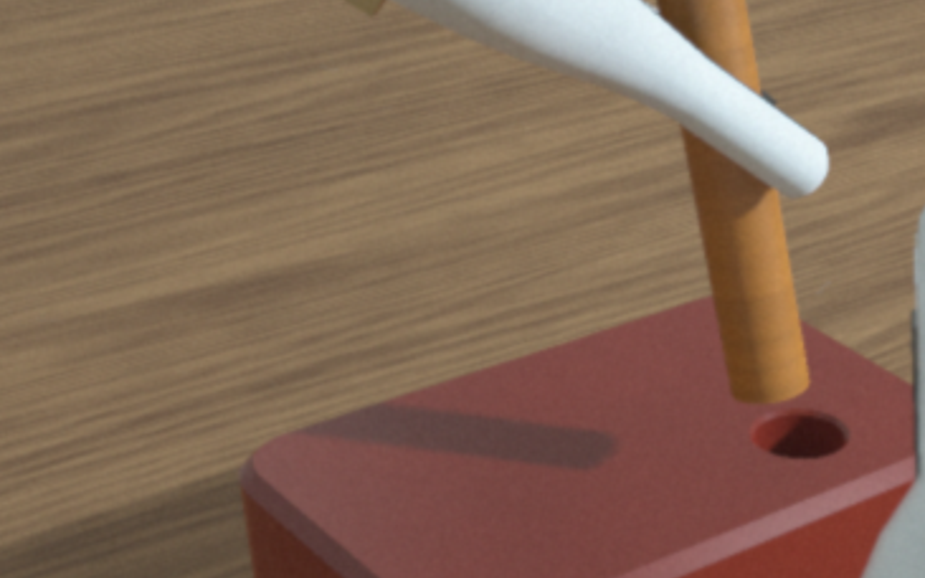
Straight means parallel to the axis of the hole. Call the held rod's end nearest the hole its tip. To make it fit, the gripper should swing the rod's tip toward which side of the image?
Left
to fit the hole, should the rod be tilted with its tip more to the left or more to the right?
left
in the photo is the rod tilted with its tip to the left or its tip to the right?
right
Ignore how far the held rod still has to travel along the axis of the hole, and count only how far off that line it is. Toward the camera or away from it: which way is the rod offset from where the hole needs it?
Toward
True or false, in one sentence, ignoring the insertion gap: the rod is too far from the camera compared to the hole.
False, it is not too far from the camera.
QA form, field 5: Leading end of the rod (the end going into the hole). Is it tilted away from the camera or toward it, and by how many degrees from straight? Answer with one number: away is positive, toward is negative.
-5°
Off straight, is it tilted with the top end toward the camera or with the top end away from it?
Top away
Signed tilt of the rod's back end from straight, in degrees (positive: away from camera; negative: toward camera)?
+5°
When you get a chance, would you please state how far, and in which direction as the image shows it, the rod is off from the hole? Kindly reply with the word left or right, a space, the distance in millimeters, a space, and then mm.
left 4 mm
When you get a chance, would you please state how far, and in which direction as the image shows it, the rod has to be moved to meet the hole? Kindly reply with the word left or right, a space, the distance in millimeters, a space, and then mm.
right 4 mm
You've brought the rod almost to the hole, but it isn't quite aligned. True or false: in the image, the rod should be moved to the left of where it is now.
False
